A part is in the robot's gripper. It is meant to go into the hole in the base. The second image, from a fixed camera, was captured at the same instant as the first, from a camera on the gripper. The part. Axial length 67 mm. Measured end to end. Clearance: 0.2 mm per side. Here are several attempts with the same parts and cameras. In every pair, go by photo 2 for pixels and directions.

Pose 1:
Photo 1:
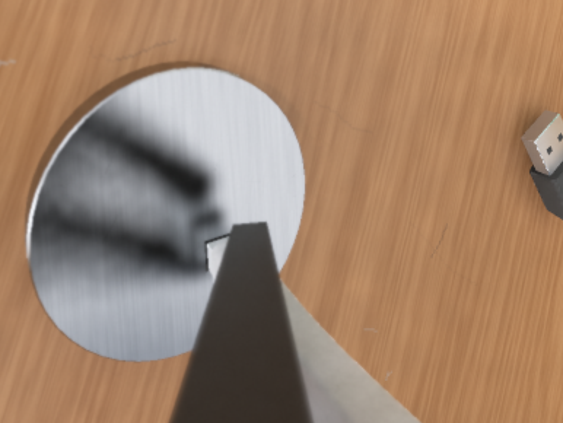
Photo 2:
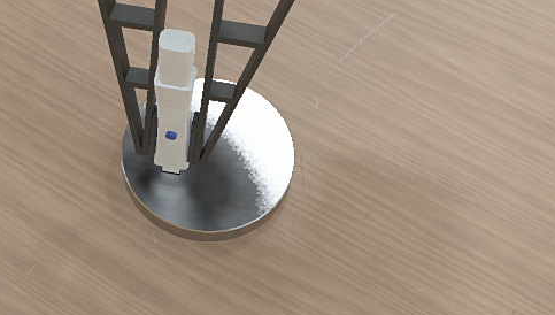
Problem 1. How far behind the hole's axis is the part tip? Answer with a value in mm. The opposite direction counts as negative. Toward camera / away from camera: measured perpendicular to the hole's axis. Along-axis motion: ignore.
0.0

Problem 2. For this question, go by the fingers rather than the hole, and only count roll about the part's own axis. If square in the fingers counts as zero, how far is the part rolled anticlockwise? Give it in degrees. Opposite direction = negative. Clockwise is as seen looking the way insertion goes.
0

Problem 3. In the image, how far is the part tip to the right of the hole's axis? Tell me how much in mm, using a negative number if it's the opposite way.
0.0

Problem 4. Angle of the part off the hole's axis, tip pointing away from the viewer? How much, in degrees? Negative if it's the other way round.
0

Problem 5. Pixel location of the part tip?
(172, 165)

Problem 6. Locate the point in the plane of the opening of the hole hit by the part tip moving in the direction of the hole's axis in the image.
(172, 165)

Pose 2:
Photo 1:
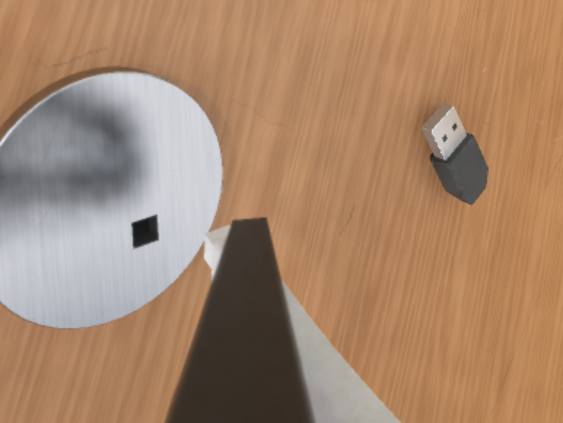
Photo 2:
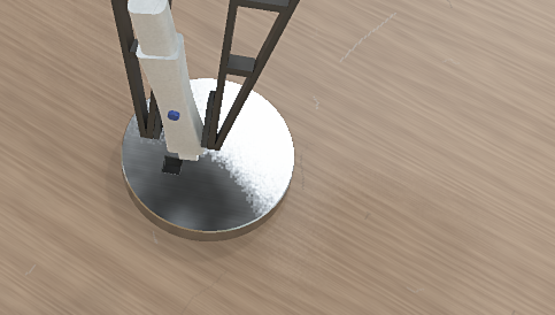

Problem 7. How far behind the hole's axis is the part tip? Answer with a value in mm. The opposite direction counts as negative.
-7.0

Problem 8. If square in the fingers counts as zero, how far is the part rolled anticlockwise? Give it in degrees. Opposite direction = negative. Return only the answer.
0

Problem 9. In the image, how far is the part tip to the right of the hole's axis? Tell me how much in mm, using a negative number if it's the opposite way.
5.0

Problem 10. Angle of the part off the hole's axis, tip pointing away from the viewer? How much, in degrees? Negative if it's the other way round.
-2

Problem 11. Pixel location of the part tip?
(190, 152)

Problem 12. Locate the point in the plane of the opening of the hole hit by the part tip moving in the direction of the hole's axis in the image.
(187, 187)

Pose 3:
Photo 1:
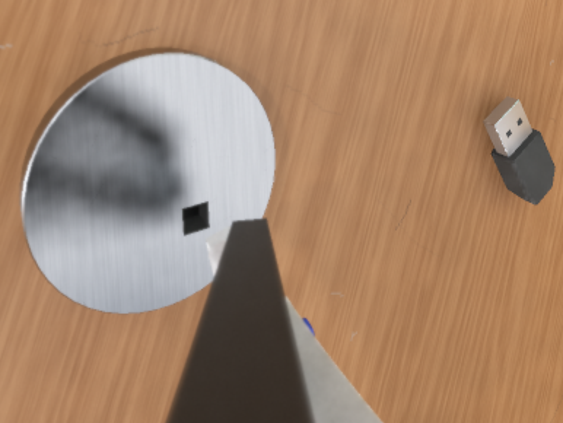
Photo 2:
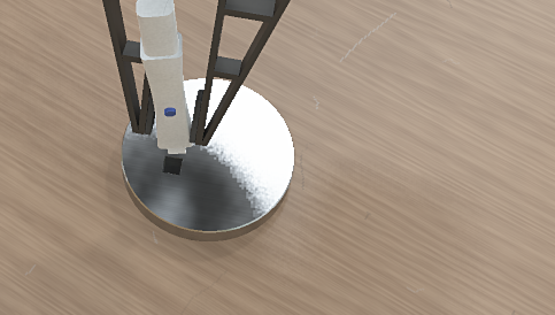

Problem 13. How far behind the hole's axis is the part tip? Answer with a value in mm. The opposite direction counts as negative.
-0.3

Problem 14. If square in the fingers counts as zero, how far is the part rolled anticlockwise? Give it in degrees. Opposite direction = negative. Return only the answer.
12

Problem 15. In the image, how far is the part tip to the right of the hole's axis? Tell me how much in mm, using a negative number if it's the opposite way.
1.1

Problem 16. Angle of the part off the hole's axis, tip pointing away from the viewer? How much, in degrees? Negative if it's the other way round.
-1

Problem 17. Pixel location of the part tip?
(176, 146)

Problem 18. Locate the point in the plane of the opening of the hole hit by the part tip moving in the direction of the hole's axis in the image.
(176, 166)
